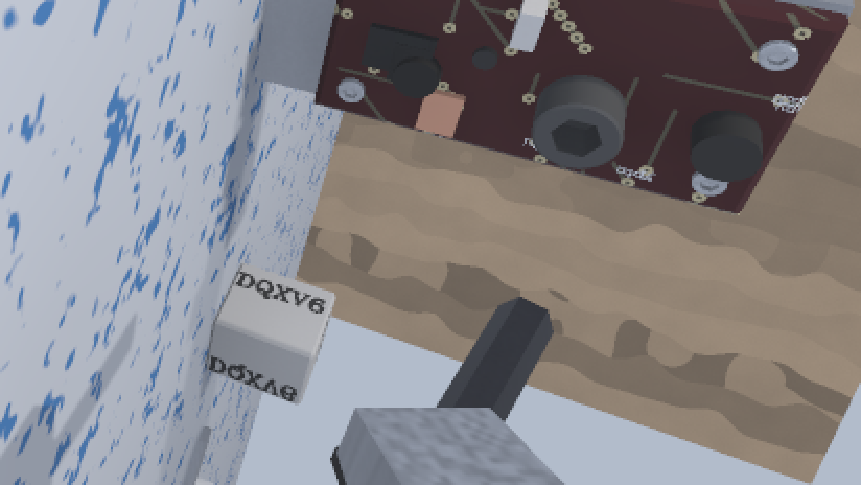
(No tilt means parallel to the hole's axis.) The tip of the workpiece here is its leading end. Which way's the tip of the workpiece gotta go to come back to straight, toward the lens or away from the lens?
Toward

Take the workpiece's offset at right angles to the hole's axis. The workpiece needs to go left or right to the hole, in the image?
Right

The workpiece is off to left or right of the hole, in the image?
Left

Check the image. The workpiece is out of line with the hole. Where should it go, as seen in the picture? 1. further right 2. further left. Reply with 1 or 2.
1

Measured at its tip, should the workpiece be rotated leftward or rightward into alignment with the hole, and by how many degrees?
Leftward, 11°

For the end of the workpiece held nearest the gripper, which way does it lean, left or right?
left

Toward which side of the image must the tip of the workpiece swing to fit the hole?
Left

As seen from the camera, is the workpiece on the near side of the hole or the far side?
near
